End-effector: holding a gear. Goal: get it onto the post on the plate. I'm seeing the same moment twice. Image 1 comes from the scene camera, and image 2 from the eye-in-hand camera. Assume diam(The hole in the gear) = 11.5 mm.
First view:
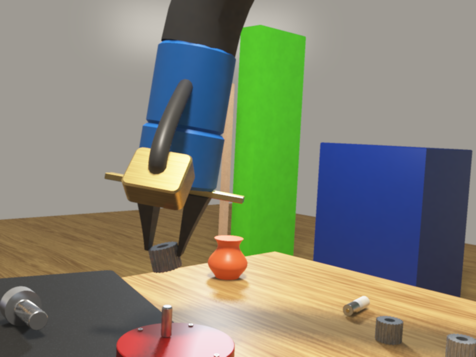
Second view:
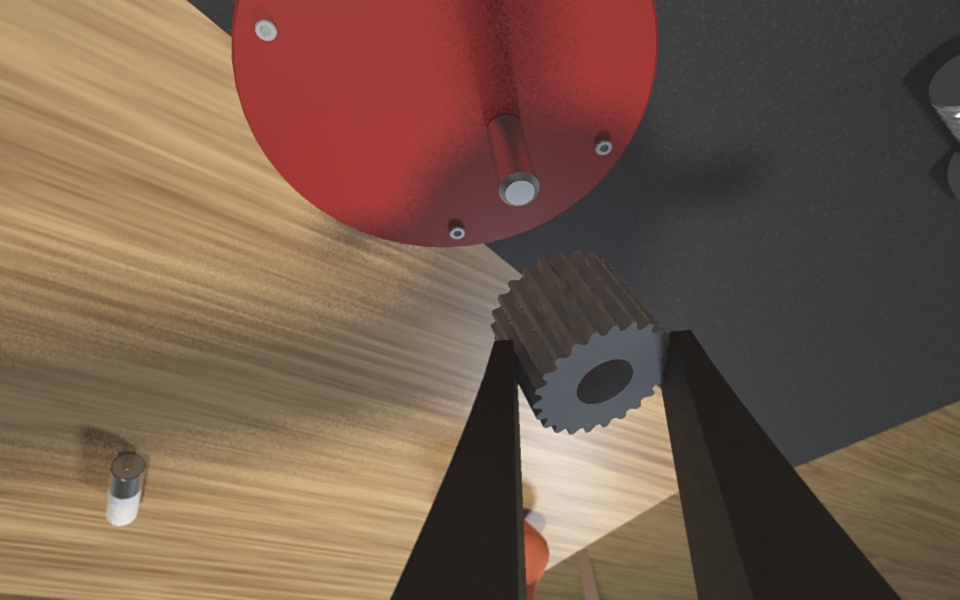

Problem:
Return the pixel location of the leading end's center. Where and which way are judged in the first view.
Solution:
(167, 268)
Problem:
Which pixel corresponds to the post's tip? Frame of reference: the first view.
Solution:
(167, 306)
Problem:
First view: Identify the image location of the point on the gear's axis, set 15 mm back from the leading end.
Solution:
(164, 253)
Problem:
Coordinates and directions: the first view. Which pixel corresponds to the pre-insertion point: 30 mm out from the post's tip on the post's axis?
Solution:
(168, 275)
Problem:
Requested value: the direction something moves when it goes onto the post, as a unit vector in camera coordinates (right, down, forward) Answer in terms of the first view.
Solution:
[-0.05, 1.00, 0.08]
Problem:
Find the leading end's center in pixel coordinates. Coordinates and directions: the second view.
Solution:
(554, 306)
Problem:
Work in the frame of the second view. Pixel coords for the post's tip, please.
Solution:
(520, 192)
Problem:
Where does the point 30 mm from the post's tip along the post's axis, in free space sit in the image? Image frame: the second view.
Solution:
(540, 277)
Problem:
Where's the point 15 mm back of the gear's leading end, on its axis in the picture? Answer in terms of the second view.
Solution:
(587, 355)
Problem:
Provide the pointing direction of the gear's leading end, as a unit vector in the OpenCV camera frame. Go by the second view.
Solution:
[-0.33, -0.61, 0.72]
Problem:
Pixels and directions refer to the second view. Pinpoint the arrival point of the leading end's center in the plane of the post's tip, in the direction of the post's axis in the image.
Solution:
(527, 199)
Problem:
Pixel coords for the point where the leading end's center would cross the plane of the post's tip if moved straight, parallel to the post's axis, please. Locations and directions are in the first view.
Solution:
(166, 305)
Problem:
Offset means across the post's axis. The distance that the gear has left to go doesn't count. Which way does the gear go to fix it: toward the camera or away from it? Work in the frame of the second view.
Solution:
Toward the camera, 2.5 mm.
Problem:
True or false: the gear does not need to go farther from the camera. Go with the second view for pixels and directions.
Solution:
True
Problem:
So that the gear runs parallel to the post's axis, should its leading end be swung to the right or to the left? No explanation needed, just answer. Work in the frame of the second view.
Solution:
Right
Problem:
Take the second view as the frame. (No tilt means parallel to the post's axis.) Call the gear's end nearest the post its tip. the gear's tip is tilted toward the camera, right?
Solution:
no
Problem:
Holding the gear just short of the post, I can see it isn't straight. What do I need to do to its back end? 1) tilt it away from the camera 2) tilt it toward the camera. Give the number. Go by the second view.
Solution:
1
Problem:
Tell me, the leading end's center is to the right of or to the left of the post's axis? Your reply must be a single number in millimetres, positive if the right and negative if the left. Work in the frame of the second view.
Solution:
1.4
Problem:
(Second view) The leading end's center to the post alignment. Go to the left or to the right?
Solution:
Left
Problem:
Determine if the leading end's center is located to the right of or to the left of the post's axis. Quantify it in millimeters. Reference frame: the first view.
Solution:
1.2 mm left
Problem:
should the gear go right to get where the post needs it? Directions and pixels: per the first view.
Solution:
yes
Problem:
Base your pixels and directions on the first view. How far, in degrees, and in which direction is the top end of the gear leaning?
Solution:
14° to the left
